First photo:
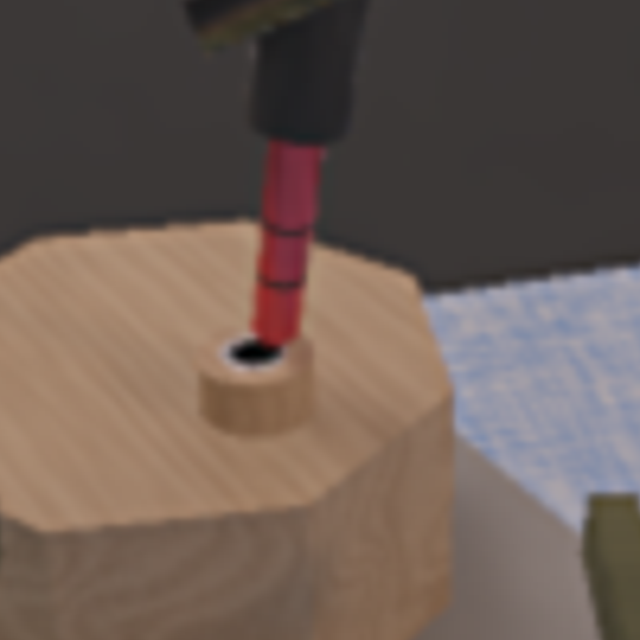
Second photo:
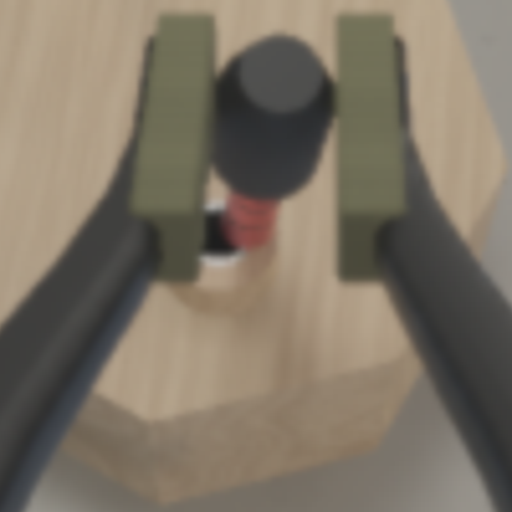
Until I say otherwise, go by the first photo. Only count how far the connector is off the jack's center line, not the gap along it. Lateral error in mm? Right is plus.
3 mm
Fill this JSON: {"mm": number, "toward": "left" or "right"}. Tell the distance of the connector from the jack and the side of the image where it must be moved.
{"mm": 3, "toward": "left"}
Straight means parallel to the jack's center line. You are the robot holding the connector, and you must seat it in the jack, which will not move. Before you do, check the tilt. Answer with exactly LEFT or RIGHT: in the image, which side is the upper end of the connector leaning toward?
RIGHT
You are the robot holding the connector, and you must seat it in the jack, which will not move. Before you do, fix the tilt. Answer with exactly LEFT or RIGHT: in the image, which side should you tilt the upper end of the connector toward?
LEFT
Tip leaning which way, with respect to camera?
Away from the camera.
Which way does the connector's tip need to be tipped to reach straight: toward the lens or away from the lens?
Toward the lens, by 6°.
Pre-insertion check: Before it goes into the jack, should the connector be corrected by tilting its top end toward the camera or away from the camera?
Its top end should be tilted 6° away from the camera.
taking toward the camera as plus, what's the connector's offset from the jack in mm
-2 mm
